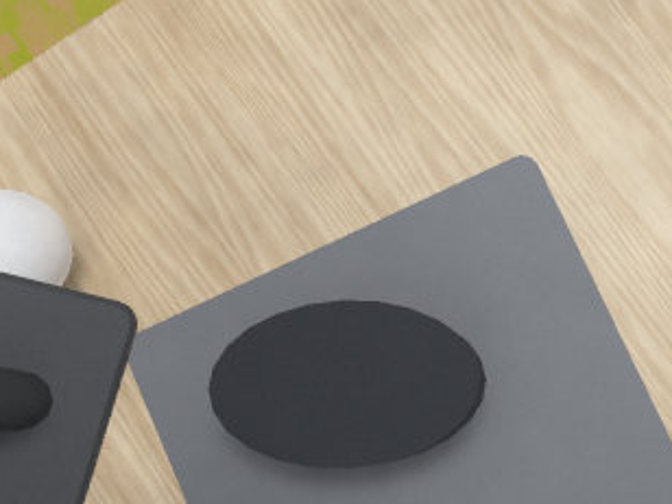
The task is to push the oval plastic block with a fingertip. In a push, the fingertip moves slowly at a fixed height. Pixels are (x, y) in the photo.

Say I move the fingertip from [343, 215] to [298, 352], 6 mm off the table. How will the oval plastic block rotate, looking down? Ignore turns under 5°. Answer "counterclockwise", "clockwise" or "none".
counterclockwise

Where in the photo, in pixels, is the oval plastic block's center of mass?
[351, 384]

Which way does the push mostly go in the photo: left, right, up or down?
down
